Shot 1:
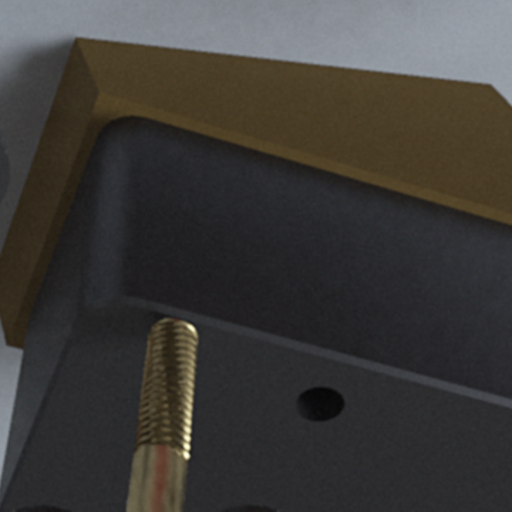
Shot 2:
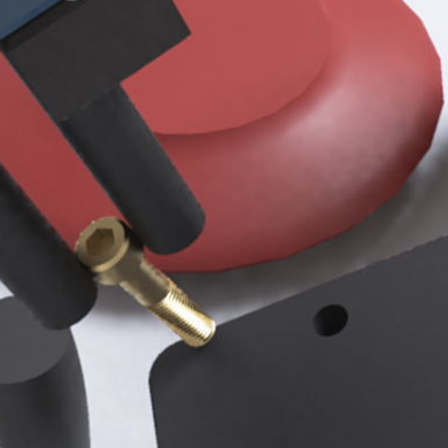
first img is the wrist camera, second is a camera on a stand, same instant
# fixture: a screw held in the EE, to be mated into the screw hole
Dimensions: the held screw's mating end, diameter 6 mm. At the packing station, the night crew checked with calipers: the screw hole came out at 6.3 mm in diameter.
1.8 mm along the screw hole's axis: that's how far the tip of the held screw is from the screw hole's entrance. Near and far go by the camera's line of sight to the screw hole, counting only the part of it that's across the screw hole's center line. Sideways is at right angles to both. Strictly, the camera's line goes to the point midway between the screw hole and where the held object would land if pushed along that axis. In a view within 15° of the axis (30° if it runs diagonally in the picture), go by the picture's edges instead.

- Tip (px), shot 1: [173, 334]
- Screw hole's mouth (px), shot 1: [320, 404]
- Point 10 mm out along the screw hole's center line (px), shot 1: [331, 472]
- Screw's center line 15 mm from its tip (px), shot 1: [161, 447]
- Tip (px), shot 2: [199, 331]
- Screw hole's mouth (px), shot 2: [330, 320]
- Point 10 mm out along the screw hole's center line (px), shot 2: [309, 288]
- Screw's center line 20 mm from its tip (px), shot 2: [143, 280]
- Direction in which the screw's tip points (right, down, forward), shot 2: [0.36, 0.45, 0.82]
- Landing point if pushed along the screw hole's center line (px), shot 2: [204, 336]
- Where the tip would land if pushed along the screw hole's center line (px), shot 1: [173, 323]
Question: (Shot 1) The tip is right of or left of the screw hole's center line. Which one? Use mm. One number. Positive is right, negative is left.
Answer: -17.3
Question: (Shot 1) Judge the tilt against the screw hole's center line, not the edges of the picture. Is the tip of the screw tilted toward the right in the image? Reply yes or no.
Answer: yes
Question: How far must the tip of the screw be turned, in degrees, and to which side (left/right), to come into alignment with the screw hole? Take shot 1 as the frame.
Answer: 5 degrees, left
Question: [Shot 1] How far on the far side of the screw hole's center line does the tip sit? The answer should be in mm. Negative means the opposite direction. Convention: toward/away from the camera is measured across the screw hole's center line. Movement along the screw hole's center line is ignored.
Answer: -15.2
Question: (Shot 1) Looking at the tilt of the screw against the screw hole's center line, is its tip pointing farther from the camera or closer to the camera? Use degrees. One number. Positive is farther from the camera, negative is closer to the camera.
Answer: -5
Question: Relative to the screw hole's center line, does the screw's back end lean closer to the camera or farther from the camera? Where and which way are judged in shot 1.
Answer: Farther
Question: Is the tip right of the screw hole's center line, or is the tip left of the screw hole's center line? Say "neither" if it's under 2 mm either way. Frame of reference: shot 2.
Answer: Left
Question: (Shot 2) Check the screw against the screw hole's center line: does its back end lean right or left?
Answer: Left
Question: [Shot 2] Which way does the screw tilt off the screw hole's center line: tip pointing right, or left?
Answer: Right
